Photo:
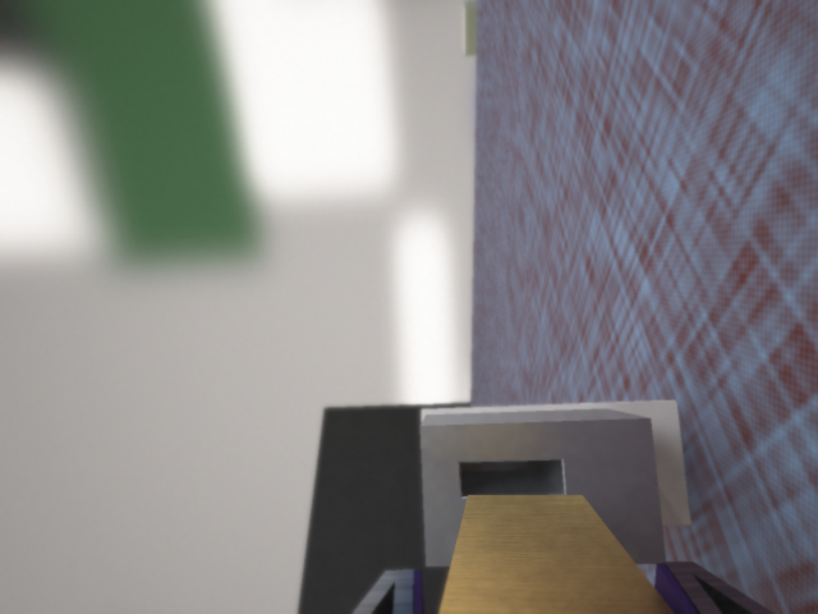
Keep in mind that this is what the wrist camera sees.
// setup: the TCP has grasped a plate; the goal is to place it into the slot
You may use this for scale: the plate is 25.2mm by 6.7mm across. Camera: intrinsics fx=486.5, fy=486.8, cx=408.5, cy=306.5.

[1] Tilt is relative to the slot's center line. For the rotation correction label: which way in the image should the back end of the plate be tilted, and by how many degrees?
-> Right, 5°
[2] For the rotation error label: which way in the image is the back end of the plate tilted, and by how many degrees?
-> Left, 5°
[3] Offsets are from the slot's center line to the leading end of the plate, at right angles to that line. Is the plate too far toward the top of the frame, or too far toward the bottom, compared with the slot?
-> Too far toward the bottom
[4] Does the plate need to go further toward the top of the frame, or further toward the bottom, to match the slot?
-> Further toward the top
